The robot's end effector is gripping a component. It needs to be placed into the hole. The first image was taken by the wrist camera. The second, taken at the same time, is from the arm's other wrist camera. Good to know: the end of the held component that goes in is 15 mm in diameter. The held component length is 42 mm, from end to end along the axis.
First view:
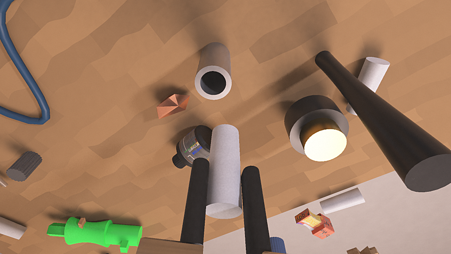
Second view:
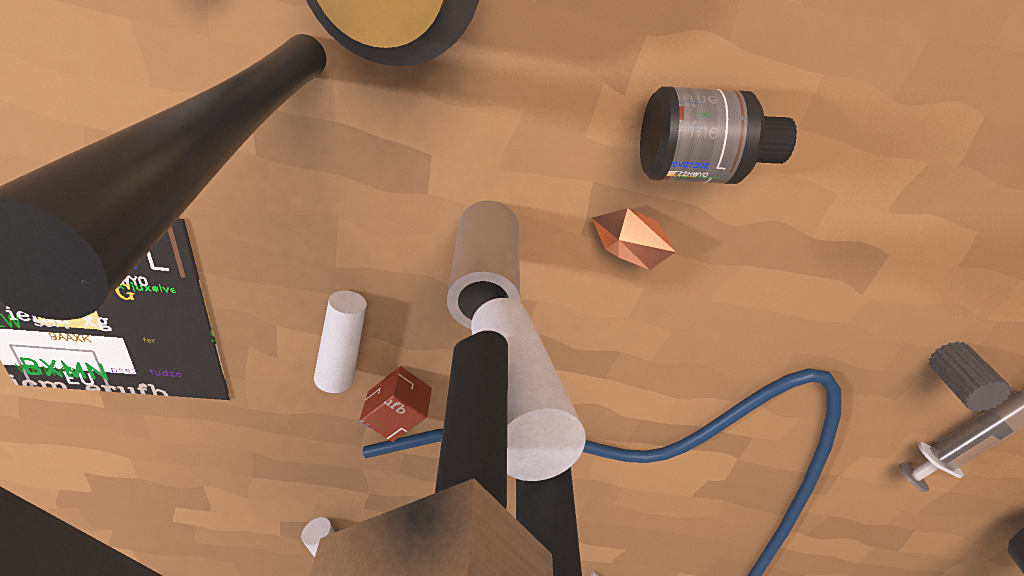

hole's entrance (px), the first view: (213, 83)
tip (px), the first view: (225, 133)
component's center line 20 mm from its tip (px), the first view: (224, 165)
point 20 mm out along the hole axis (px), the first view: (211, 99)
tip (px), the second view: (500, 324)
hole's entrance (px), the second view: (483, 302)
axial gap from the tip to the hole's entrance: 29.6 mm
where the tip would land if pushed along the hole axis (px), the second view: (502, 258)
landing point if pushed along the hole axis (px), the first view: (225, 105)
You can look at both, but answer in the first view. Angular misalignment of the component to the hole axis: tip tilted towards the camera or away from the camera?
towards
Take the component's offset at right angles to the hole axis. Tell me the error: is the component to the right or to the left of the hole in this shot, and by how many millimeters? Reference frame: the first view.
To the right, 8.0 millimeters
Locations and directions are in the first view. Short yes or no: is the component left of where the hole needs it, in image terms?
No
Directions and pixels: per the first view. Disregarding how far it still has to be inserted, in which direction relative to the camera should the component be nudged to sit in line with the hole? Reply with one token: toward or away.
toward
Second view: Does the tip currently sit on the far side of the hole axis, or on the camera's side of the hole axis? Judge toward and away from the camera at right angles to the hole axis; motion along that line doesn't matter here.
camera's side
